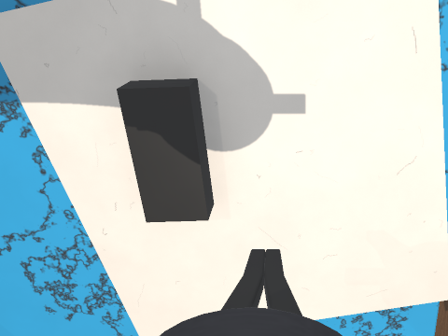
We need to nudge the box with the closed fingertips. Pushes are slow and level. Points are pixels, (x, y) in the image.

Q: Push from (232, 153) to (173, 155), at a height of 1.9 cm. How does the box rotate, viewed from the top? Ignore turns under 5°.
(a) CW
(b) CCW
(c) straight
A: c

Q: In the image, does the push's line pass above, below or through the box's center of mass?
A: Through it

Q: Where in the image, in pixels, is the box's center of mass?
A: (170, 153)

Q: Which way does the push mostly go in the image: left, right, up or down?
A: left
